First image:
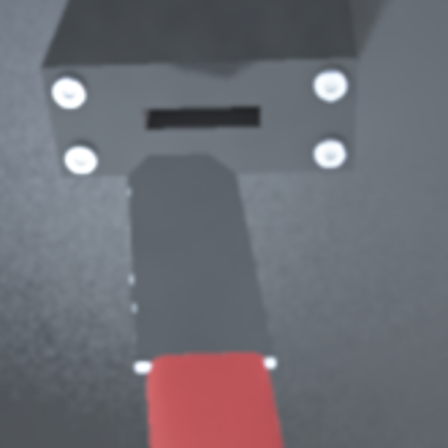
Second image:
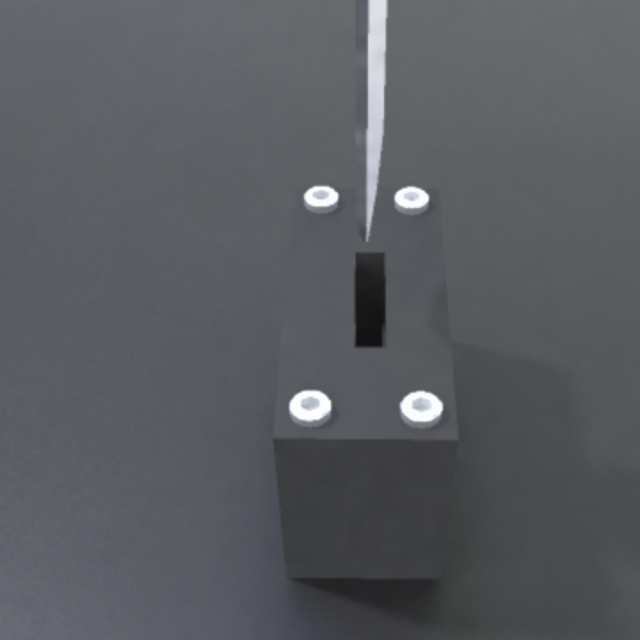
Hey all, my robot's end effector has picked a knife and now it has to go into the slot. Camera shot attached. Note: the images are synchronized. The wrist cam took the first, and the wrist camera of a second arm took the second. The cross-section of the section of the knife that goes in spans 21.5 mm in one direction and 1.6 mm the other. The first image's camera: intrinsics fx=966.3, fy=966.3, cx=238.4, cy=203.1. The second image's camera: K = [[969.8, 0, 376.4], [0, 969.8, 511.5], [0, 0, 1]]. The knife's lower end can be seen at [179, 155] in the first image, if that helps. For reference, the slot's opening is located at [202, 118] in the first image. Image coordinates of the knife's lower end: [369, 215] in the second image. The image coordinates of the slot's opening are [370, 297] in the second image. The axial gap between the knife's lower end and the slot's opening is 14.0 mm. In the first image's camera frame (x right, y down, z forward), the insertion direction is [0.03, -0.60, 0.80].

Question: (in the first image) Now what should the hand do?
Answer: Swing the knife's rear end 9° left, pivoting on its leading end. Twist it 7° counterclockwise, as seen from its rear end. Move the knife 4 mm right. Then push it straight in.
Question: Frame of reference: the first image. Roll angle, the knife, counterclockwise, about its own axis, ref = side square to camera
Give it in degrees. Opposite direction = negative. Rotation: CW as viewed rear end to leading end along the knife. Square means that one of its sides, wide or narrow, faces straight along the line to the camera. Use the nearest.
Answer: -8
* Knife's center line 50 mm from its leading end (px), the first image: [200, 324]
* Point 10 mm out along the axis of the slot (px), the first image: [199, 143]
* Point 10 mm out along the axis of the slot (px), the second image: [370, 249]
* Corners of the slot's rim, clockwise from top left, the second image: [355, 252], [384, 252], [386, 347], [353, 347]
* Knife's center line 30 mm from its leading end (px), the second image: [371, 47]
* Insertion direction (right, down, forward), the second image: [-0.02, 0.62, 0.78]
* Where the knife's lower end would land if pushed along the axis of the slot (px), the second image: [368, 284]
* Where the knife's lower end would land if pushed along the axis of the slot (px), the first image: [184, 119]
